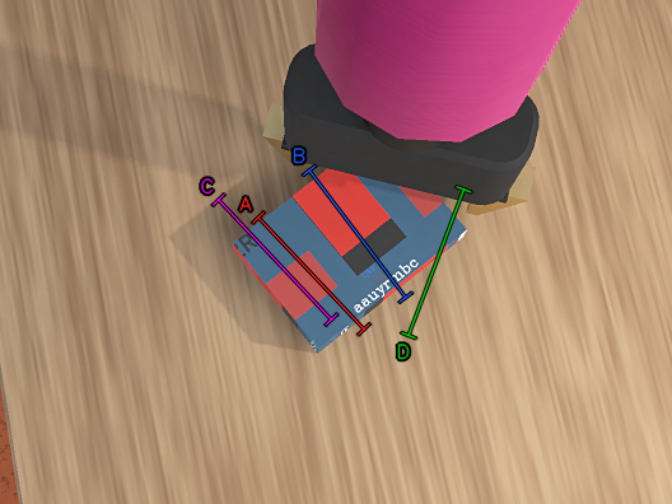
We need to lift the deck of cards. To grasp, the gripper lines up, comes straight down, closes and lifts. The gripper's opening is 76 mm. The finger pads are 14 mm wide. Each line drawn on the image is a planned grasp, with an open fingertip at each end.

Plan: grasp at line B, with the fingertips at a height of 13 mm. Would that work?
Yes.
